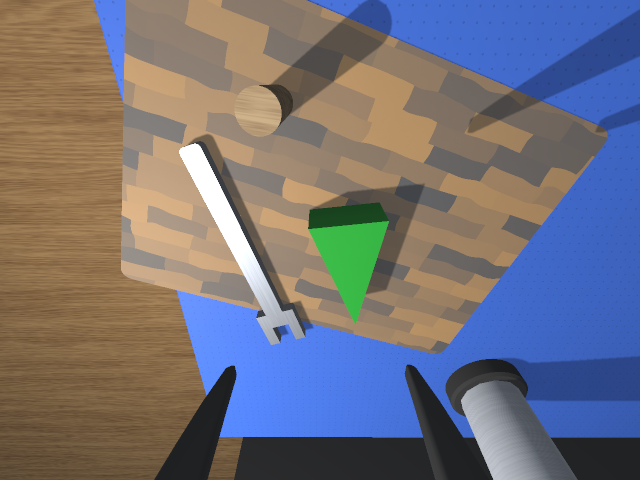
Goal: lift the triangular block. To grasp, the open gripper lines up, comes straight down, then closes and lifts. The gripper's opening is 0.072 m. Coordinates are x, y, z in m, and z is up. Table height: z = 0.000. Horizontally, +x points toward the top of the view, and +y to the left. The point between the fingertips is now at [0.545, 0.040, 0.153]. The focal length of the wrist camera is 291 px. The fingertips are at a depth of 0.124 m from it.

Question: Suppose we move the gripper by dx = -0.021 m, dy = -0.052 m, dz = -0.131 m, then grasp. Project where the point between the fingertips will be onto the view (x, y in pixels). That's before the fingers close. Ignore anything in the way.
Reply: [381, 253]

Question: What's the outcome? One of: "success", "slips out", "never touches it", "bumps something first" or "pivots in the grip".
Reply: bumps something first
